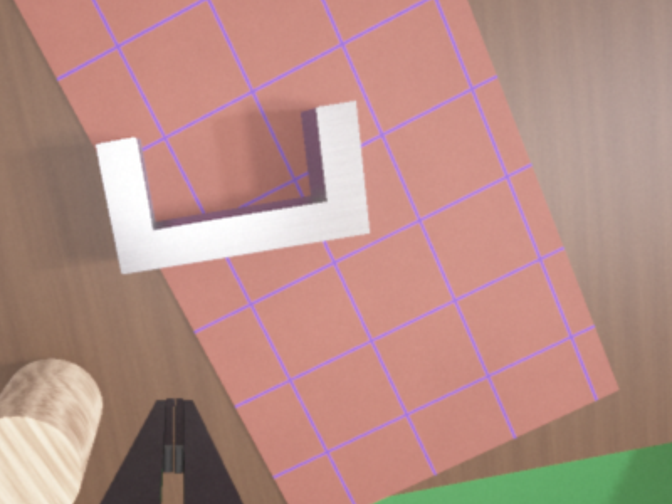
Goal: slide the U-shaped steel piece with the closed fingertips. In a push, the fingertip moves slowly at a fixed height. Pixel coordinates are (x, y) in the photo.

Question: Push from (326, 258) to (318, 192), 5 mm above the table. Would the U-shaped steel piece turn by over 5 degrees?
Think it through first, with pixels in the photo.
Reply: In the photo, it goes mostly up.
The center of mass is at (235, 204).
The push's line passes right of the center of mass.
Pushing up, right of the center of mass, turns it counterclockwise.
Answer: Yes
